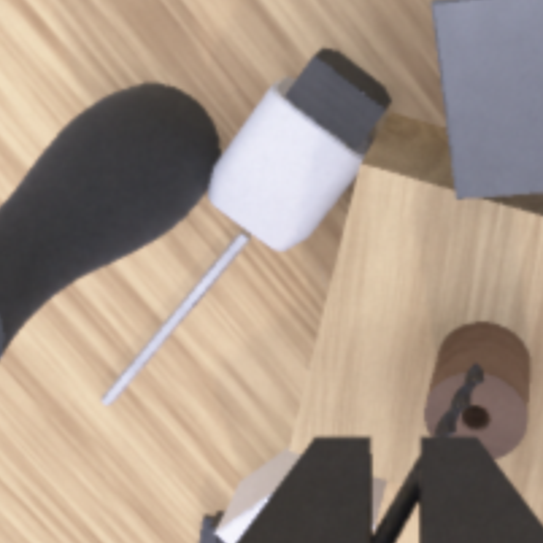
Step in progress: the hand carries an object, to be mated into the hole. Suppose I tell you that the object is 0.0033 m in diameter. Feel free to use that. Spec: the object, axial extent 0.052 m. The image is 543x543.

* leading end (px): (478, 371)
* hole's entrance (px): (475, 418)
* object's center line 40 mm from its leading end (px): (403, 505)
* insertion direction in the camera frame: [0.15, -0.36, 0.92]
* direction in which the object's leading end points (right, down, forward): [0.33, -0.34, 0.88]
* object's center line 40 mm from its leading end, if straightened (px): (455, 514)
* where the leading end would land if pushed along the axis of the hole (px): (479, 370)
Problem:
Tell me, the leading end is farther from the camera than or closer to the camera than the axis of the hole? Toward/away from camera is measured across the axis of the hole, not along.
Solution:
closer
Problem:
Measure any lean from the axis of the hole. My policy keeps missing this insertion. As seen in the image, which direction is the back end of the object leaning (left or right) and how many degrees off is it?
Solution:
Left, 10.7 degrees
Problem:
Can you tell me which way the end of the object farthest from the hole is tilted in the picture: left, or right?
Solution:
Left
